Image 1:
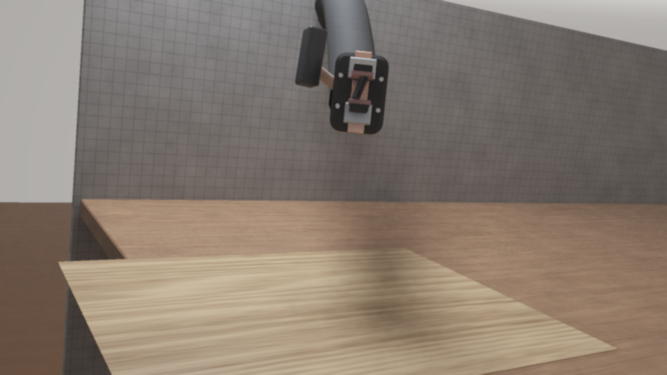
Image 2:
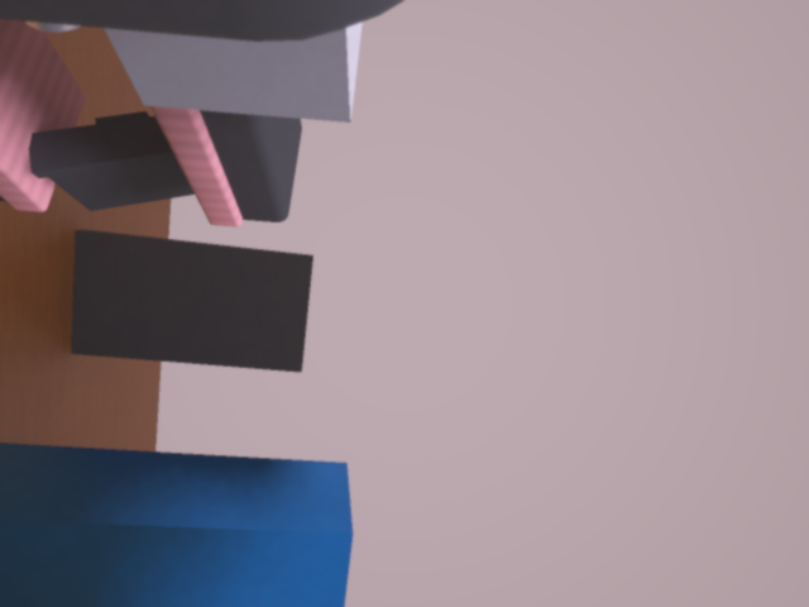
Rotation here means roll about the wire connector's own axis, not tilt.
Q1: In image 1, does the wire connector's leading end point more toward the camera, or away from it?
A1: Toward
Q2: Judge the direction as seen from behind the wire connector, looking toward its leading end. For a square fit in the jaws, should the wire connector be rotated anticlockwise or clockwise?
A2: Clockwise
